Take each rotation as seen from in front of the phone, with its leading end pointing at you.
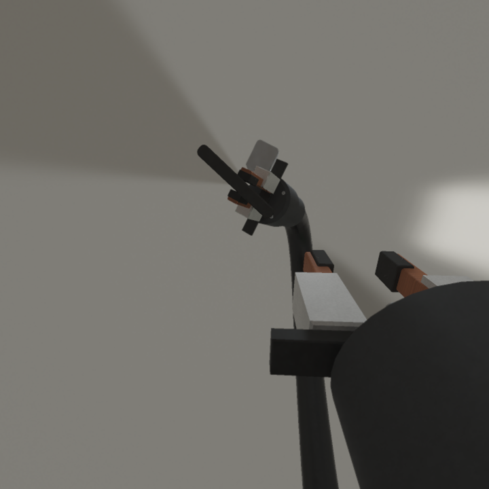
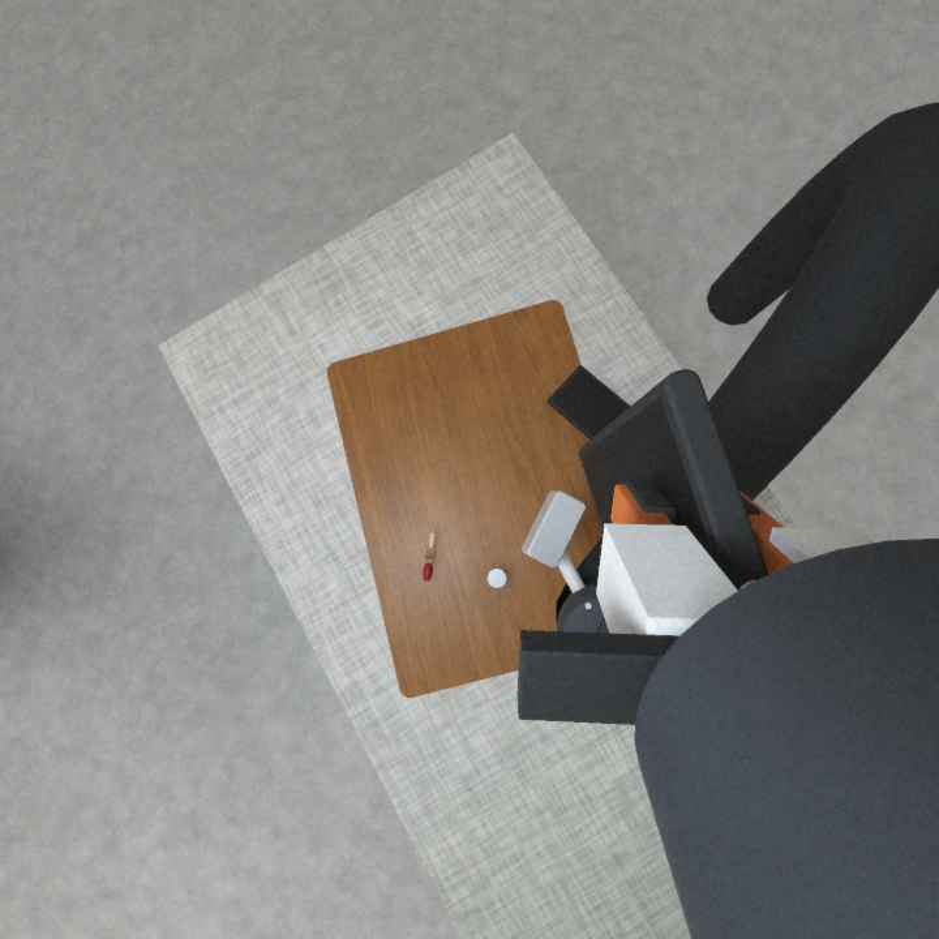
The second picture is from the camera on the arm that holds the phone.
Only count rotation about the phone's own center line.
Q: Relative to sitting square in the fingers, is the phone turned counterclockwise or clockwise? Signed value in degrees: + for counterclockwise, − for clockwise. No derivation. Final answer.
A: -16.6
